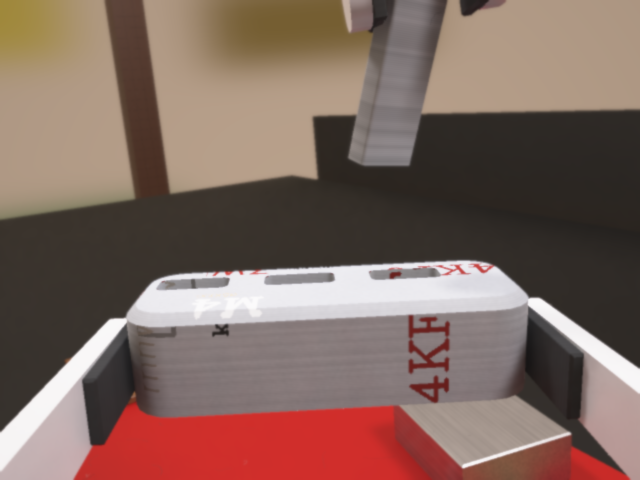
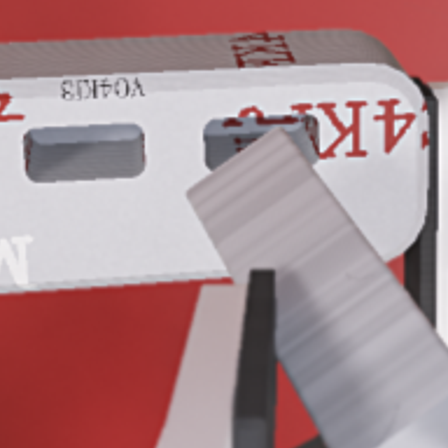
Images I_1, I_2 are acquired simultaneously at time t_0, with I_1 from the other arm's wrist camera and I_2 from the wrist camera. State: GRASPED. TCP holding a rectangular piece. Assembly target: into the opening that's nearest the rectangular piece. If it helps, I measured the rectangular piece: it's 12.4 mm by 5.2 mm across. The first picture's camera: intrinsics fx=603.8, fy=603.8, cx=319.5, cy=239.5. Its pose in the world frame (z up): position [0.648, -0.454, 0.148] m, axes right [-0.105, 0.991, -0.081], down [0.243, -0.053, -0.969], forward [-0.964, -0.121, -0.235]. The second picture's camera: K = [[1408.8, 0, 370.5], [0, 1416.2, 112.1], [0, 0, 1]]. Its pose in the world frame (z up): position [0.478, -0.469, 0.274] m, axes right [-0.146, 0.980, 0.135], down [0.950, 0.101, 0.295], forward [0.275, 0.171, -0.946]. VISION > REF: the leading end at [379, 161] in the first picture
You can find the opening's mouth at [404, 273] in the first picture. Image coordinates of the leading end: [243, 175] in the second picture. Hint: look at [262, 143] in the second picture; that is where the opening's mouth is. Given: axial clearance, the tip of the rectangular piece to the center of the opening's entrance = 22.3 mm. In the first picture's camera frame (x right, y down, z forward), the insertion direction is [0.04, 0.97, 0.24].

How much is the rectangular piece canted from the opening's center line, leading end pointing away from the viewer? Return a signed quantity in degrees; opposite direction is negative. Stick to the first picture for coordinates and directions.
6.5

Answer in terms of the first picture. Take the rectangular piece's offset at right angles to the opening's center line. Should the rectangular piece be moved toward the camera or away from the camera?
toward the camera

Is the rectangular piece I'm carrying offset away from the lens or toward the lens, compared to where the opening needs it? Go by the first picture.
It's offset away from the lens.

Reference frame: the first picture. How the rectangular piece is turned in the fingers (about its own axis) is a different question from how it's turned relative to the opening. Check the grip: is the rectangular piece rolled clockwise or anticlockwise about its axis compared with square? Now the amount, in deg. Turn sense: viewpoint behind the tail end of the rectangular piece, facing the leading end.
anticlockwise, 28.8 degrees

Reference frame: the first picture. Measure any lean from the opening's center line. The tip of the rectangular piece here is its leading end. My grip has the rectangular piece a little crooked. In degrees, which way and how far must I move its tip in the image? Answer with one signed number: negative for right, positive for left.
-12.8°

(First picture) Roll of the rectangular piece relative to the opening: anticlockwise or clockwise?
anticlockwise
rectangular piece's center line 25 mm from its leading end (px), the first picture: [407, 31]
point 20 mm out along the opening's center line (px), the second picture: [281, 201]
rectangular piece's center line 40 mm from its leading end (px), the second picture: [389, 396]
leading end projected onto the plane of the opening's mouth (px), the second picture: [226, 112]
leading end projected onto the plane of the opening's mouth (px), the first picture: [380, 268]
